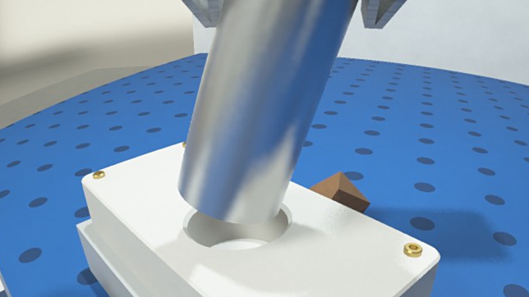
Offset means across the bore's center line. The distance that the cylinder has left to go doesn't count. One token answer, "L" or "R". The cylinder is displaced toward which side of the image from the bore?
L
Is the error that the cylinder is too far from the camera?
No
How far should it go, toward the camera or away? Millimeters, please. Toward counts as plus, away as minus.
-5 mm
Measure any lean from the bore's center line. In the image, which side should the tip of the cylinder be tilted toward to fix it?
Right
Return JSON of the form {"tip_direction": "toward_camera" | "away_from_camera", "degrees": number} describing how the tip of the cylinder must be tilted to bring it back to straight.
{"tip_direction": "toward_camera", "degrees": 3}
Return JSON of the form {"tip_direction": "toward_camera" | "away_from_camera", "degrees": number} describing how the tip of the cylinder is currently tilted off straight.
{"tip_direction": "away_from_camera", "degrees": 3}
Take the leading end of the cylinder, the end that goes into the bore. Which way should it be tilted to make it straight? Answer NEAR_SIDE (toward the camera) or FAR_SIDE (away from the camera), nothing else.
NEAR_SIDE
